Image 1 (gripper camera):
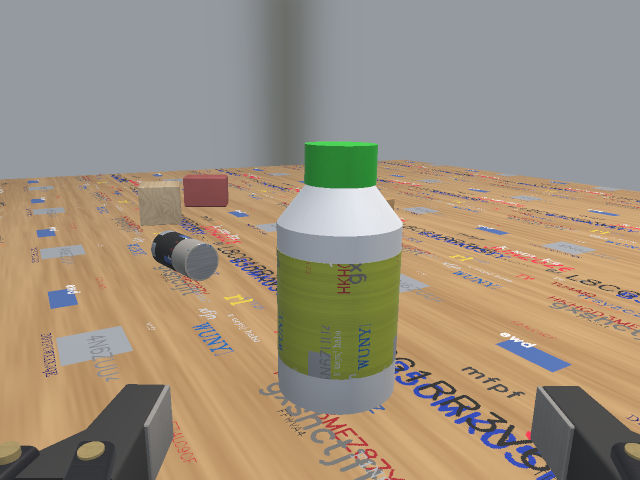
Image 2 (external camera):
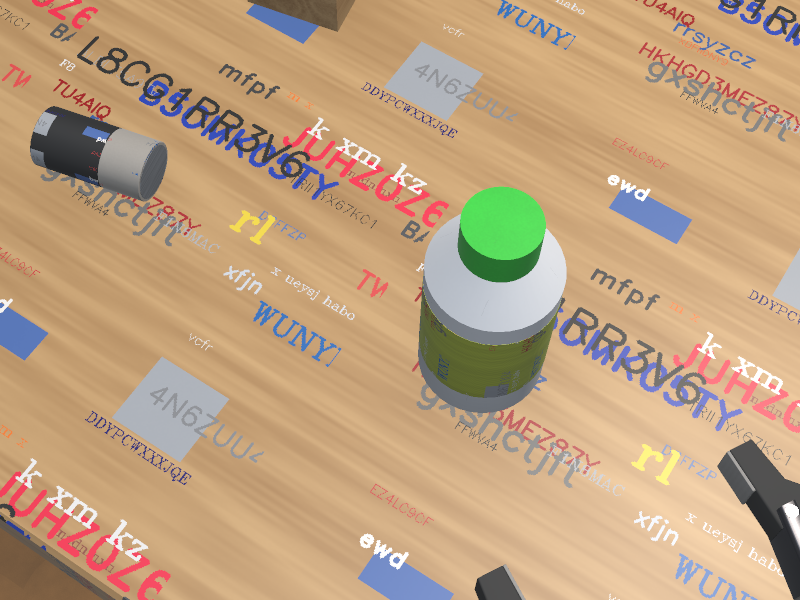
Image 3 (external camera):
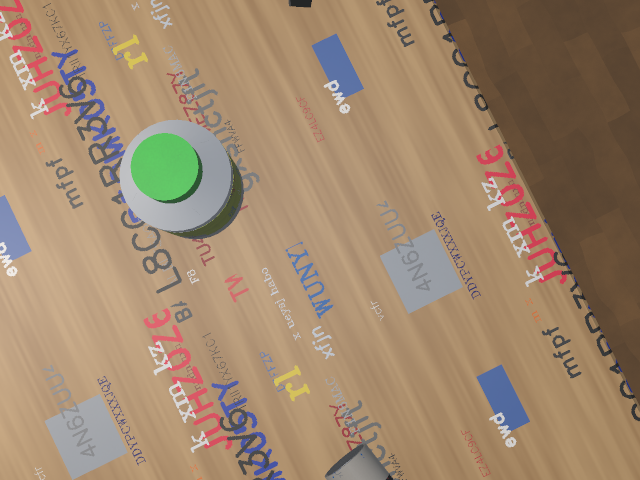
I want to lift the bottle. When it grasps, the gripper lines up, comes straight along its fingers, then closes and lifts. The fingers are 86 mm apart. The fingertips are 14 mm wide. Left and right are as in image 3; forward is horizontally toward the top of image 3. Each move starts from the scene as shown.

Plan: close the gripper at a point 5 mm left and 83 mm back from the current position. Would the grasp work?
Yes.

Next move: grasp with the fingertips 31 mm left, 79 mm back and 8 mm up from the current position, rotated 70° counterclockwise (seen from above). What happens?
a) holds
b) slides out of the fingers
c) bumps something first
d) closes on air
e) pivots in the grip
d

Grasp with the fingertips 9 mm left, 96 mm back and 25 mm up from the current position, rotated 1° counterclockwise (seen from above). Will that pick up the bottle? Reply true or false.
true

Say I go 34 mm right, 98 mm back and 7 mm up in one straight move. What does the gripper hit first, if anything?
The bottle

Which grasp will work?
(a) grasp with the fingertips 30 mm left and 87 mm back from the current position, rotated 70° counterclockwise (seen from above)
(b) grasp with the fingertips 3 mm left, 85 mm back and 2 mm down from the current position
(b)
